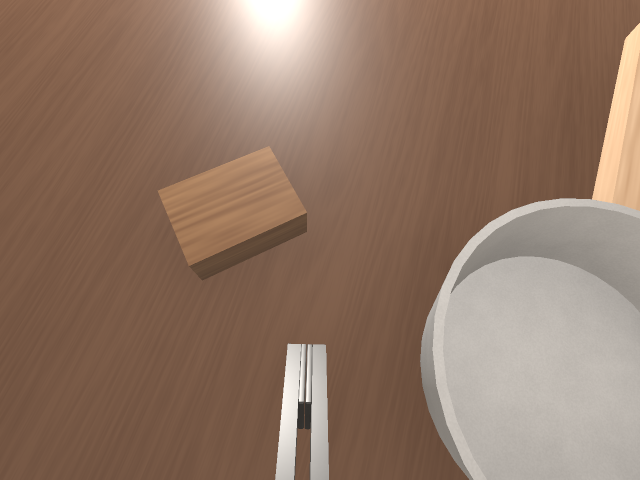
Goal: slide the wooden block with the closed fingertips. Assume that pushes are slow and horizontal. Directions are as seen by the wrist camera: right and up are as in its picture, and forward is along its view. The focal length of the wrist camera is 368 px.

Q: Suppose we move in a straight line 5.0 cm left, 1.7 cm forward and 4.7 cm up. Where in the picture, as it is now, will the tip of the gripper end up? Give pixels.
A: (198, 242)

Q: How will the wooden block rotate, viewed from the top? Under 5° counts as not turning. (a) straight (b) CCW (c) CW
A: c
